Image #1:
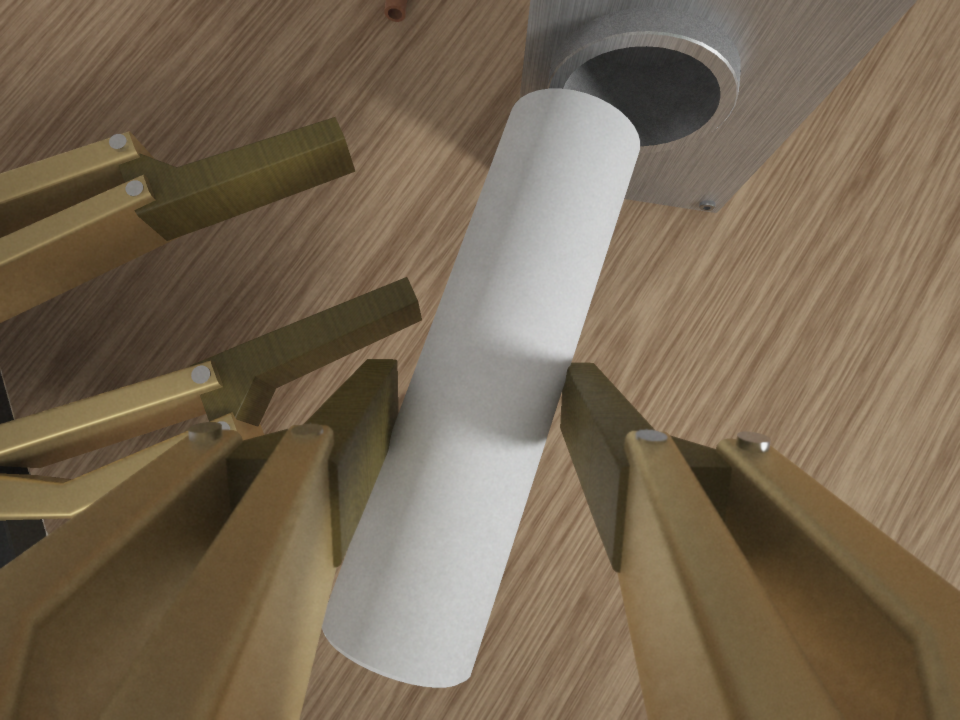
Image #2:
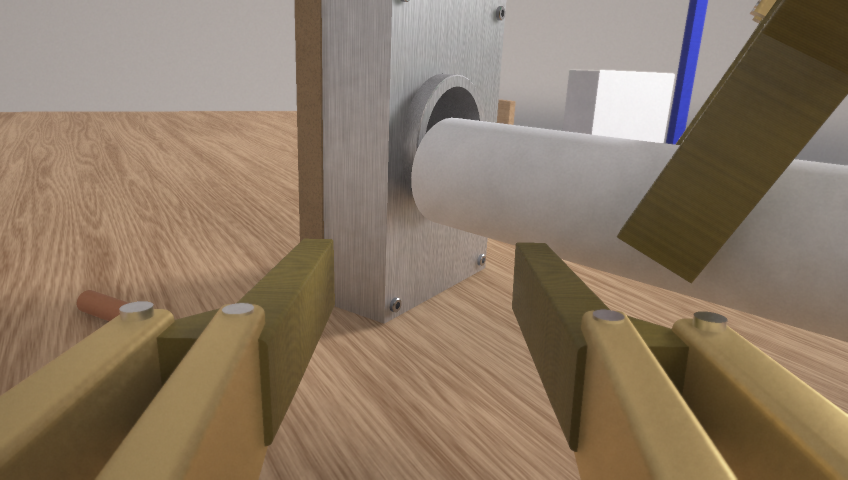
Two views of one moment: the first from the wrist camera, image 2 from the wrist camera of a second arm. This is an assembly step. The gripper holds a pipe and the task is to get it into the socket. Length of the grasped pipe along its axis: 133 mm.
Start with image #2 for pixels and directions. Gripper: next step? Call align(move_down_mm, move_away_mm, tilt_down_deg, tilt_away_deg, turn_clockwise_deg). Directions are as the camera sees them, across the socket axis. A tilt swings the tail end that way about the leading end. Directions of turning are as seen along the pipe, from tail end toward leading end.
align(-10.1, 12.7, -2, 10, 0)
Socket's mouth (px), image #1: (637, 102)
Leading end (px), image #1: (573, 136)
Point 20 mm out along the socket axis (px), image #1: (628, 174)
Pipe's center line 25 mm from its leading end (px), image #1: (544, 220)
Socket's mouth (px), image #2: (454, 142)
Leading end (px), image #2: (448, 171)
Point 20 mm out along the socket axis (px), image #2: (505, 148)
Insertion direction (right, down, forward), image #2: [-0.83, -0.20, 0.52]
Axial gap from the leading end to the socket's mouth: 6.9 mm
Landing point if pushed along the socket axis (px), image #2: (431, 168)
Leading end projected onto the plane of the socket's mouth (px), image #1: (576, 113)
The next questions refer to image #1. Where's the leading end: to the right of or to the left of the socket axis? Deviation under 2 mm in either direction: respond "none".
Left
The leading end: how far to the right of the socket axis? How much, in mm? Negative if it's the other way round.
-15.1
